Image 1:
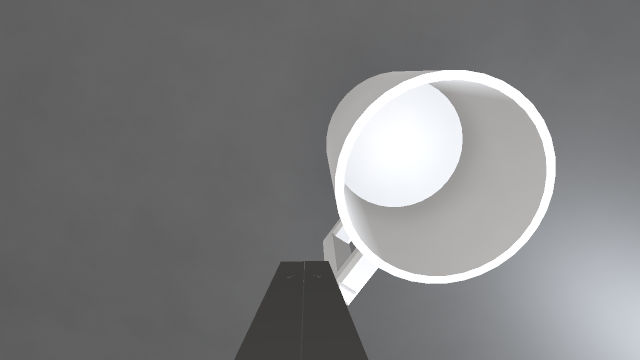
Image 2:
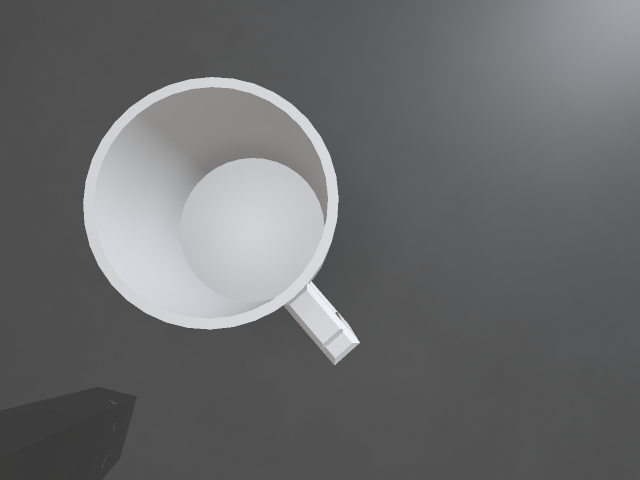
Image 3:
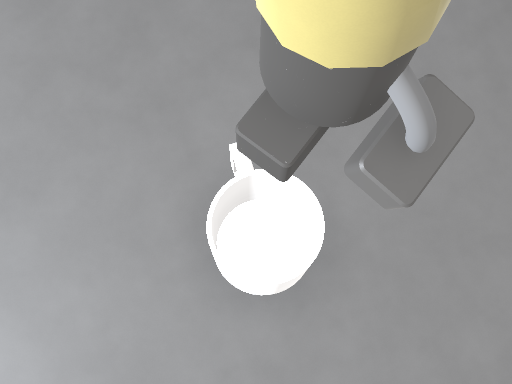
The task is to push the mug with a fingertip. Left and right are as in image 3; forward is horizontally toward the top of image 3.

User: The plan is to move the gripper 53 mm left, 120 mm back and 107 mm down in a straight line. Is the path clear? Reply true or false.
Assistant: false
